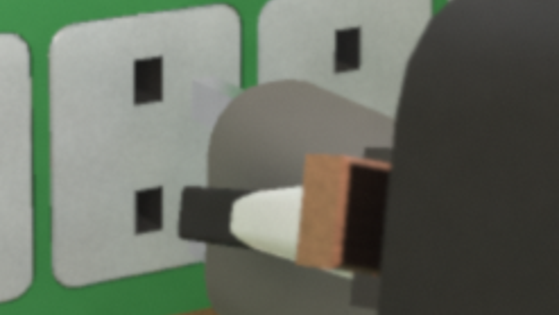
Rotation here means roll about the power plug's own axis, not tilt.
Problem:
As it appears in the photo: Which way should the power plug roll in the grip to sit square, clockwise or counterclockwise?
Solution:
clockwise
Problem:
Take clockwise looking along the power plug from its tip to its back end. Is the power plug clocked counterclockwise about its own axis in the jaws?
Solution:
no
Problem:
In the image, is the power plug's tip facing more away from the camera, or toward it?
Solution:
away
